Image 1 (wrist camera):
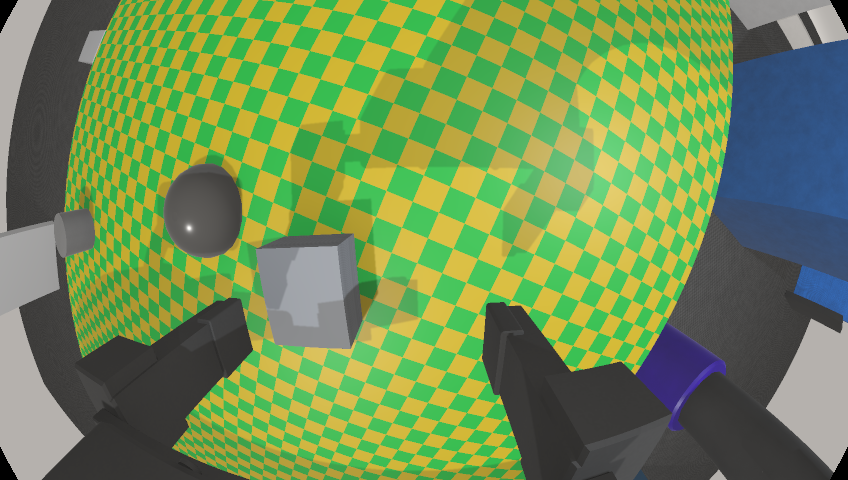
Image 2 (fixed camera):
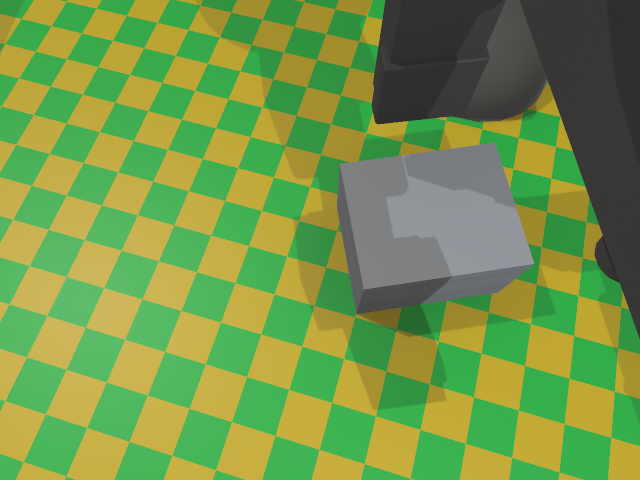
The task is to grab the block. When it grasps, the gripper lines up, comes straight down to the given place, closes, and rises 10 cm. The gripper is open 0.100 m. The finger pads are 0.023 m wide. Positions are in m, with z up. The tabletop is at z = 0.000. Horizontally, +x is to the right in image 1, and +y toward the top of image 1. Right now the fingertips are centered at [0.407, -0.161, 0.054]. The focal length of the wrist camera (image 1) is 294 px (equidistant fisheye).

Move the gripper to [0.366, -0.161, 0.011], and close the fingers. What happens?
It's held firmly, and lifts cleanly.

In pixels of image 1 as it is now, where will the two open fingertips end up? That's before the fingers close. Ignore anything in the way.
[229, 287] and [389, 293]

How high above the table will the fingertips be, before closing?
0.011 m
